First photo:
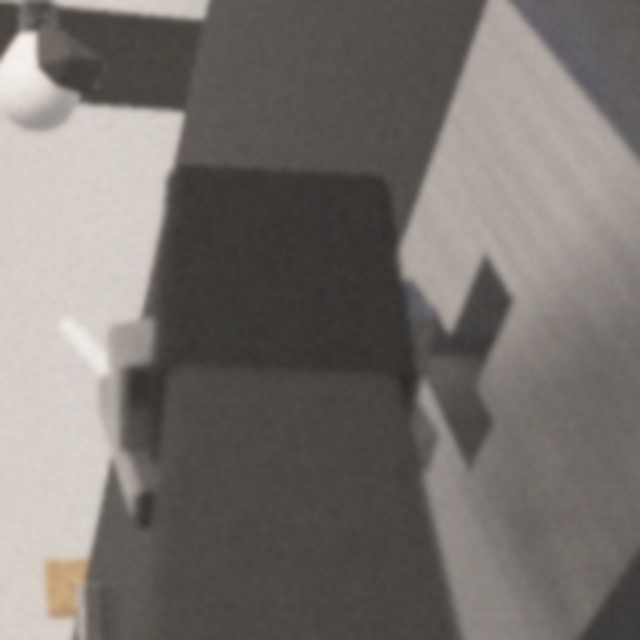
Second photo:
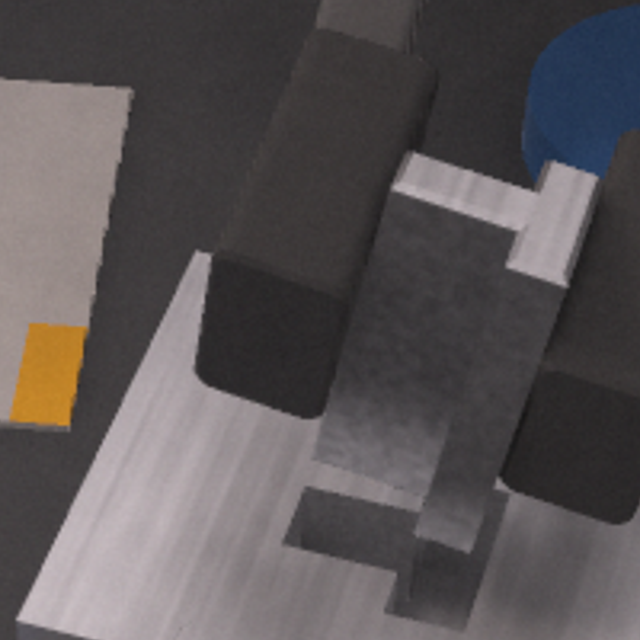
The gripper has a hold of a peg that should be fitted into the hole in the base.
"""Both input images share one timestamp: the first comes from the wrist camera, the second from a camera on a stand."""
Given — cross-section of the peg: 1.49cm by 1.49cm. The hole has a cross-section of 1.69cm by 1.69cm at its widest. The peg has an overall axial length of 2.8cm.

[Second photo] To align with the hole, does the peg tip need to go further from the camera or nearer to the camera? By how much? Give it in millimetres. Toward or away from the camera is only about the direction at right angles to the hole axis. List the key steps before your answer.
The second photo: leading end at x=402, y=472, hole at x=390, y=537
The first photo: leading end at x=415, y=359, hole at x=468, y=347
Let g be the gap along the axis, d the offset away from the second photo's camera, and s the offset to the right in the second photo
s ≈ 0.4 mm
In the second photo it looks 5.4 mm out along the axis: 0.7 g + 0.72 d = 5.4
In the first photo it looks 4.8 mm out along the axis: 0.88 g - 0.4 d + 0.24 s = 4.8
Solving: g = 6.1 mm, d = 1.6 mm
So: 1.6 mm nearer
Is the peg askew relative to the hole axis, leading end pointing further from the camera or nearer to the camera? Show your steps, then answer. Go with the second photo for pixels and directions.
If it were straight, the peg would be seen about 46° from end-on
It's seen about 50° from end-on
Its tail end leans 50 - 46 = 4° further from the camera, so its leading end points nearer to the camera
So: Nearer
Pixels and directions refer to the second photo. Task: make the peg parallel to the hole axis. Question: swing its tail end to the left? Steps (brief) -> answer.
Leading end at x=402, y=472
20 mm back along its center line: x=464, y=283
If it were straight, that would be at x=424, y=288
The difference has a component of 39.6 px to the right
At about 13.04 px/mm, that's 39.6 / 13.04 = 3.0 mm
Its tail end leans asin(3.0 / 20) = 9° that way, so its leading end points to the left
So: Yes
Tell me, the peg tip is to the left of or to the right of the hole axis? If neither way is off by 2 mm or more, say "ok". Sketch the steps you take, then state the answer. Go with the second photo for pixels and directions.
Leading end at x=402, y=472, hole at x=390, y=537
Gap along the axis ≈ 6.1 mm
Pushed straight in, it lands at x=396, y=523
Its miss has a component of 4.5 px to the right
Scale that way ≈ 11.91 px/mm
Offset = 4.5 / 11.91 = 0.4 mm
So: ok
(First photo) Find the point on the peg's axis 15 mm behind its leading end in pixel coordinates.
x=261, y=385
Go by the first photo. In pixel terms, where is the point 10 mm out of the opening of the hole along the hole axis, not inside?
x=370, y=345
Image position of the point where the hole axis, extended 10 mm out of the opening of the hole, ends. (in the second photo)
x=400, y=452
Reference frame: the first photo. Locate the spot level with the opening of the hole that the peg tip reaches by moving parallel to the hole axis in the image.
x=474, y=360
